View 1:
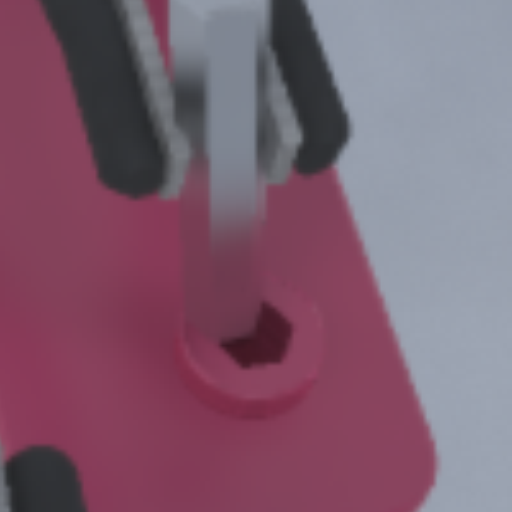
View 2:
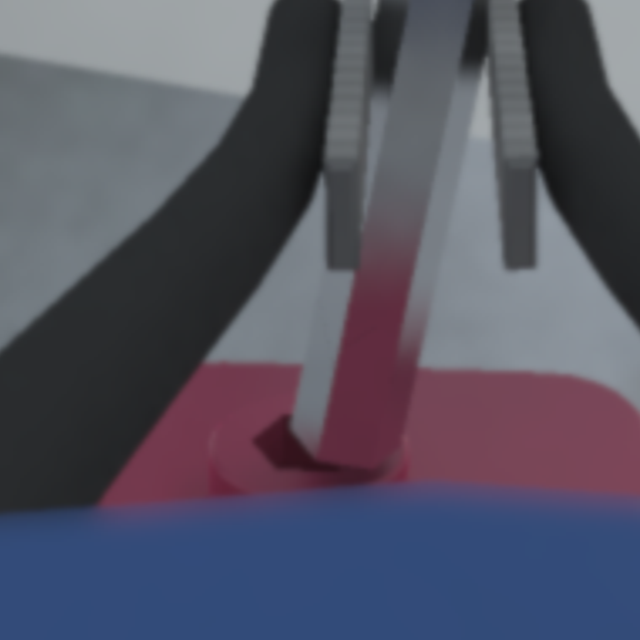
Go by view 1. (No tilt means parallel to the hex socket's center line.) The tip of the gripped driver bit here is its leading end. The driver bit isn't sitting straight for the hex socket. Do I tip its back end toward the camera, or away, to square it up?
Away
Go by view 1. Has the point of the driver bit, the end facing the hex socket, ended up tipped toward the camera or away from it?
Away from it
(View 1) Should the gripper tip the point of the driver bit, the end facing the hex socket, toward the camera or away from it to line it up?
Toward the camera
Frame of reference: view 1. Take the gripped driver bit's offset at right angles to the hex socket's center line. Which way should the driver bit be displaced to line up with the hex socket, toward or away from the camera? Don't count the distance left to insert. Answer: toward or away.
toward
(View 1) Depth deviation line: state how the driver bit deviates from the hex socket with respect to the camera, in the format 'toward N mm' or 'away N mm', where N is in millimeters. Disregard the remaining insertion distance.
away 1 mm
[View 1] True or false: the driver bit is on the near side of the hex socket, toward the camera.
False
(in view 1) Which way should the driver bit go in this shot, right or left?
It should go right.
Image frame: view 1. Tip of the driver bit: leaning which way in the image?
Right
